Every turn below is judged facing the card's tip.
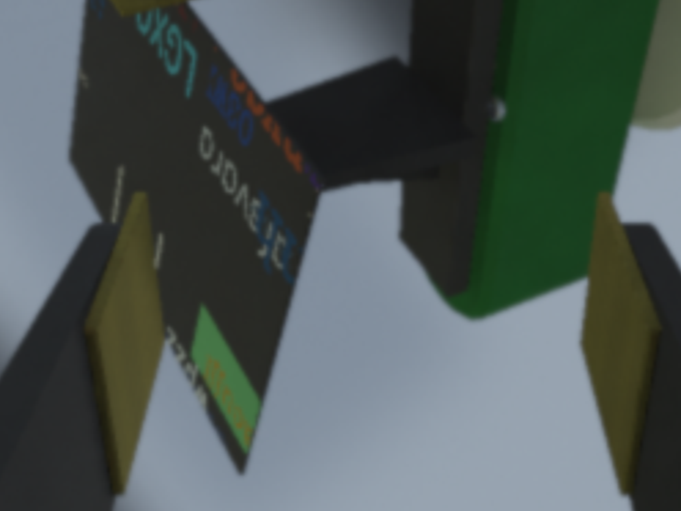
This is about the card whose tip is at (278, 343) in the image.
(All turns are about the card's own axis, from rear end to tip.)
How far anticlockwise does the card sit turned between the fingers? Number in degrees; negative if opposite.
-15

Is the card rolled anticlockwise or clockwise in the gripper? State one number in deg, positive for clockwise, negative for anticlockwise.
15

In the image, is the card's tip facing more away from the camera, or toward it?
Toward
